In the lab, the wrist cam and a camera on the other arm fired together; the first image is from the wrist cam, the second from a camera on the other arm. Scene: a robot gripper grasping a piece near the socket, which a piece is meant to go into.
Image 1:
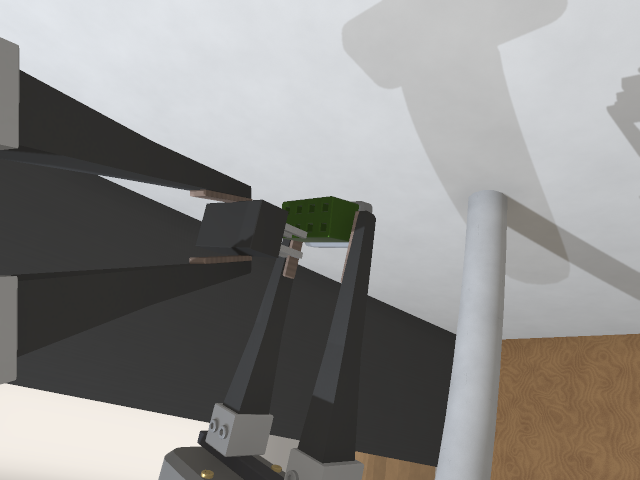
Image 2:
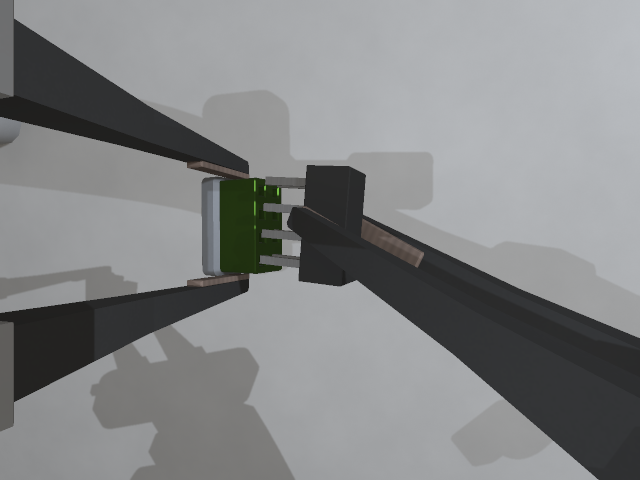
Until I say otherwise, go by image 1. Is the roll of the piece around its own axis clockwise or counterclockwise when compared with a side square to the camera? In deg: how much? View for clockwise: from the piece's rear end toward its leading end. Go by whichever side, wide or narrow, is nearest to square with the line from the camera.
counterclockwise, 12 degrees
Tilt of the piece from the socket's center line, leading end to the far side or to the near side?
far side
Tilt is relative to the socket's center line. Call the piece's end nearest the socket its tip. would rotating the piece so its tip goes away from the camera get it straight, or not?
no
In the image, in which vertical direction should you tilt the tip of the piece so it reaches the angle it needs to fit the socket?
Up
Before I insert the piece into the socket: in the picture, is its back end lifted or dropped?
Lifted
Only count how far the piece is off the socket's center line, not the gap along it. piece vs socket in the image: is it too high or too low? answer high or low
low
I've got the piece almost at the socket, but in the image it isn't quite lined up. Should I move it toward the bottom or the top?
top
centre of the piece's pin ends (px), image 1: (281, 244)
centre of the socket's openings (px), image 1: (303, 218)
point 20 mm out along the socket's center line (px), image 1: (264, 209)
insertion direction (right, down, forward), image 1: [0.72, 0.14, 0.68]
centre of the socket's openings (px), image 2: (269, 226)
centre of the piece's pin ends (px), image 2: (270, 220)
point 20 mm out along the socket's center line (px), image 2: (319, 225)
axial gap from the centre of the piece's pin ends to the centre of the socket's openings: 9 mm
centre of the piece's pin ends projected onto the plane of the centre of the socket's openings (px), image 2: (247, 221)
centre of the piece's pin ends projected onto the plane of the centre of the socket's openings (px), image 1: (298, 247)
